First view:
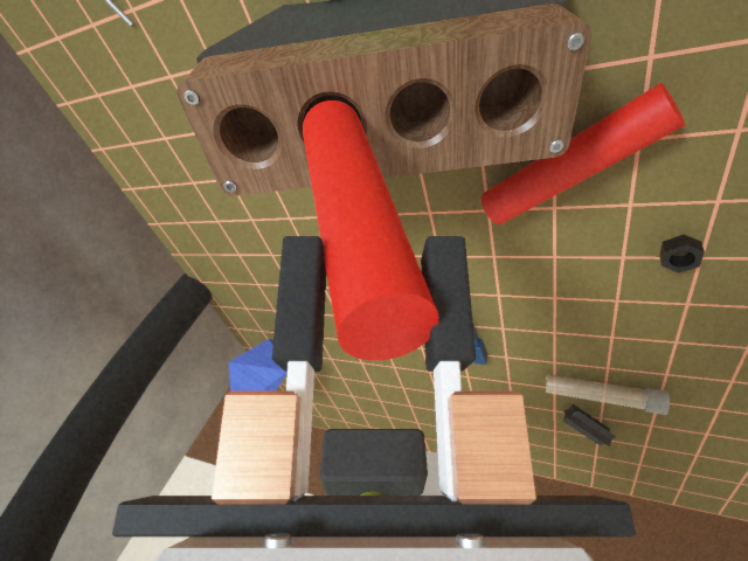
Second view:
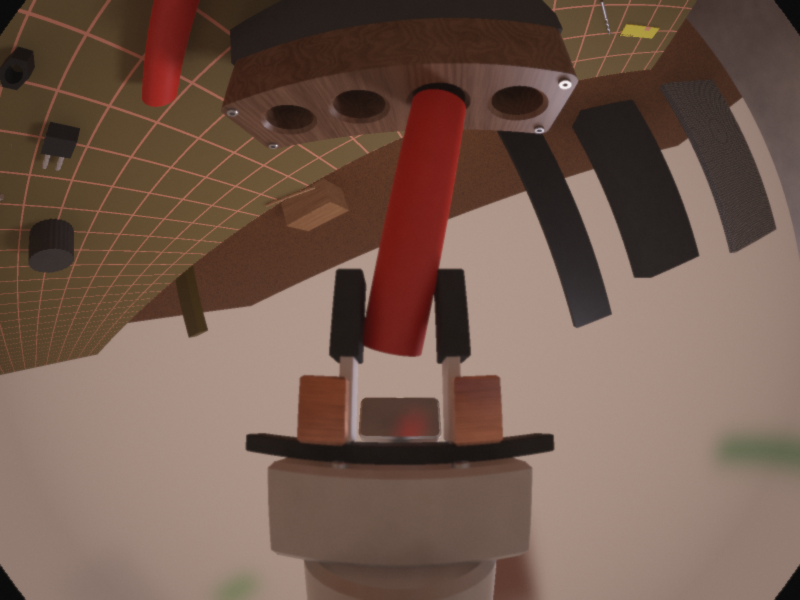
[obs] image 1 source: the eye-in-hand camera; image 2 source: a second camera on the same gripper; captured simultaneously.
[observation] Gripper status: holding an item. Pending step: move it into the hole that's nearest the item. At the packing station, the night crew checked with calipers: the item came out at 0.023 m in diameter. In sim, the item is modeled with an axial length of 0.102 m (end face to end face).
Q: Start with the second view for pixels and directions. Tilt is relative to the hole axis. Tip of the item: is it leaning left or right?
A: Right.

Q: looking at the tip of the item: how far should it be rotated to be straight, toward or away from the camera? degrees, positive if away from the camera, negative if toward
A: -2°

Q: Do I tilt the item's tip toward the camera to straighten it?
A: Yes.
